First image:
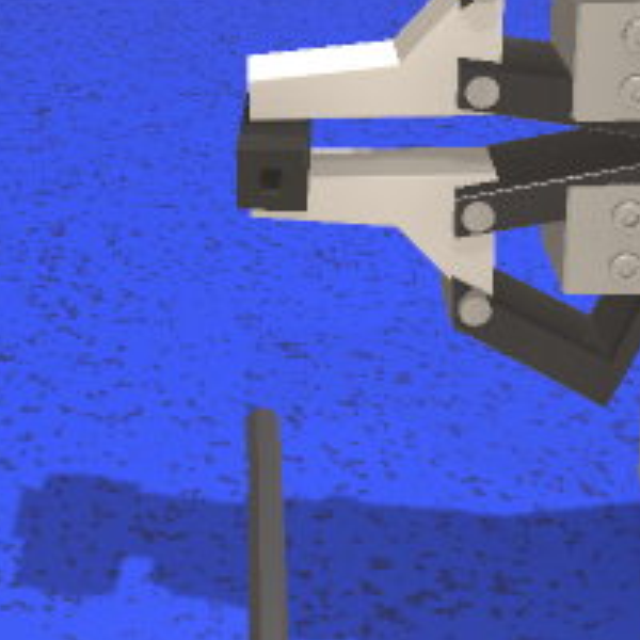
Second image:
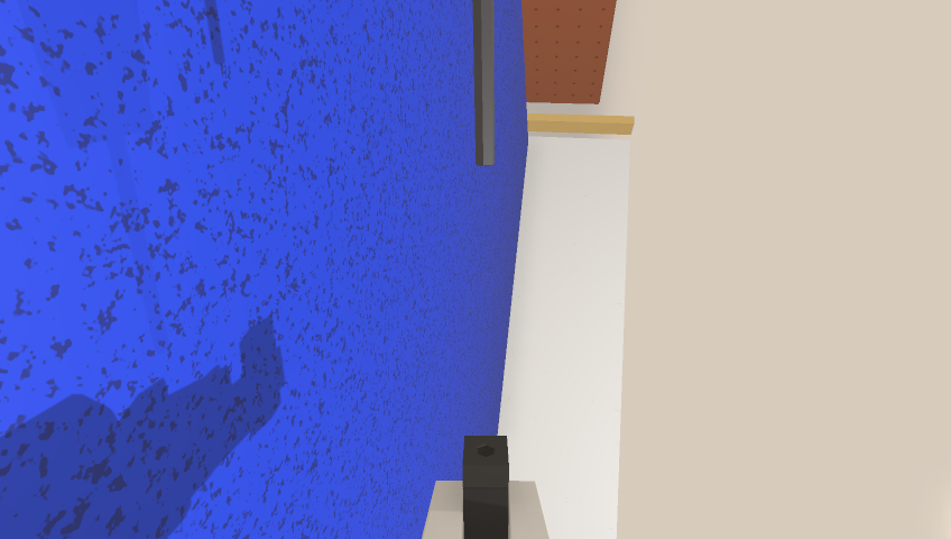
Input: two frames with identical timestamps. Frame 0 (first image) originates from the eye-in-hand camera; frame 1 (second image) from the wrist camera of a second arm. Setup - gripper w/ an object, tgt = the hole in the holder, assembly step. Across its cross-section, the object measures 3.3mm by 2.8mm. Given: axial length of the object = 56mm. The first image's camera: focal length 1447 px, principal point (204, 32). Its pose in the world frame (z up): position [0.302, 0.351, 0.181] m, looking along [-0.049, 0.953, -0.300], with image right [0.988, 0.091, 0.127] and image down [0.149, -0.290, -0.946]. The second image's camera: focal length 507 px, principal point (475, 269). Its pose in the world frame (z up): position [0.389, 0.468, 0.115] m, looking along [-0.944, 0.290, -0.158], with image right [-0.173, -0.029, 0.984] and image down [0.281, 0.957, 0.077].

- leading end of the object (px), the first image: (263, 419)
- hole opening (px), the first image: (271, 180)
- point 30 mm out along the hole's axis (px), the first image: (257, 290)
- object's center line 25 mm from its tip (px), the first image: (267, 598)
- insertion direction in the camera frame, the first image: [0.10, -0.32, 0.94]
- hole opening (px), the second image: (485, 449)
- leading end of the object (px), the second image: (485, 165)
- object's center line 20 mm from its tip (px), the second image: (483, 30)
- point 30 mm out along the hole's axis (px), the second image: (485, 308)
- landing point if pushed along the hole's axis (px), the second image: (485, 456)
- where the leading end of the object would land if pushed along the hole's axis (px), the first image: (287, 180)
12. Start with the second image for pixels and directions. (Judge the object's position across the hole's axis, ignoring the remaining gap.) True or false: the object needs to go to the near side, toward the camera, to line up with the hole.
False
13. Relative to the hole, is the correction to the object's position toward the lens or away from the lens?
Away from the lens
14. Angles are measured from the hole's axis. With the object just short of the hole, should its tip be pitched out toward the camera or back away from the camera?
Out toward the camera
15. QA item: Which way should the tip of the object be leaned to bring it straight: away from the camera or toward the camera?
The tip should be leaned 4° toward the camera.
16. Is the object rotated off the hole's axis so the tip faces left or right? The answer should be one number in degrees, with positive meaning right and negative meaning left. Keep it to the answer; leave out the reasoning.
1
